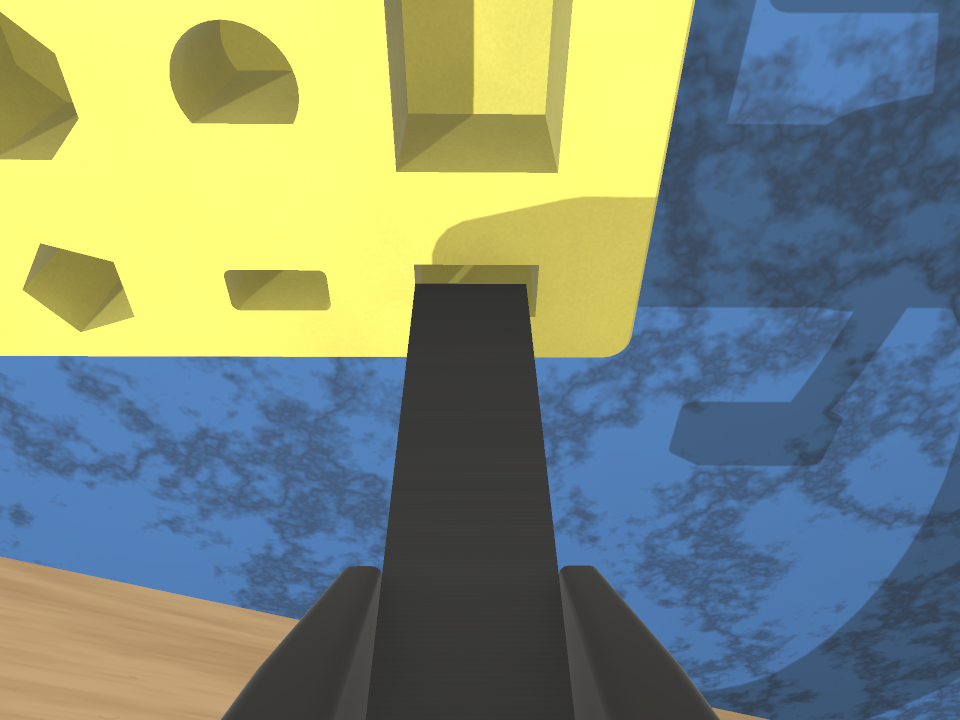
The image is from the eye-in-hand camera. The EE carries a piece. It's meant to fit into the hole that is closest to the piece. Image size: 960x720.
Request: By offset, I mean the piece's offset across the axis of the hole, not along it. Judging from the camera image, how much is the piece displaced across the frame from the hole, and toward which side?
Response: 1.2 mm toward the left

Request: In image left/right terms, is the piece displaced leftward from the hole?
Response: Yes
